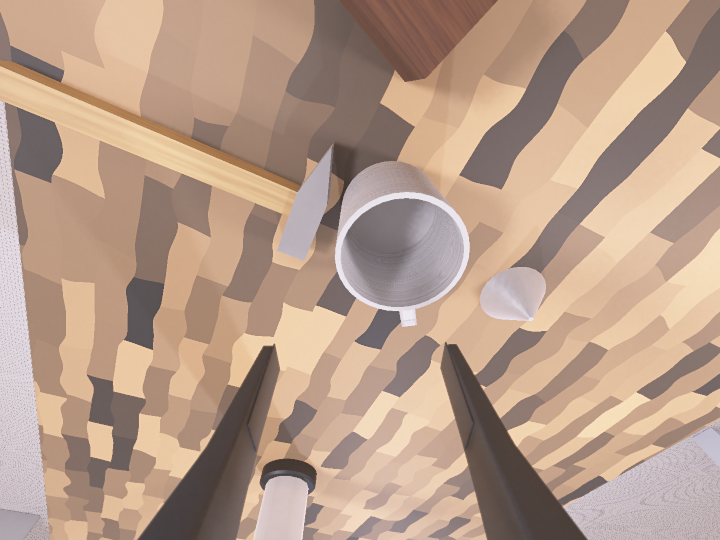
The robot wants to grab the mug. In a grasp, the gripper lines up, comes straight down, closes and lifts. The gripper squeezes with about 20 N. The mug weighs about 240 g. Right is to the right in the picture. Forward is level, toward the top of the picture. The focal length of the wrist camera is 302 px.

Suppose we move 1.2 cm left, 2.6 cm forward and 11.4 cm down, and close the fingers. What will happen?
It's held firmly, and lifts cleanly.

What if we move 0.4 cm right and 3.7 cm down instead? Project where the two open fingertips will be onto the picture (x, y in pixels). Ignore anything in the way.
(301, 304) and (433, 303)

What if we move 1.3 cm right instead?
(306, 356) and (471, 355)

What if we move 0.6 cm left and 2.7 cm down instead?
(278, 316) and (417, 315)

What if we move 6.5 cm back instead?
(294, 441) and (425, 440)
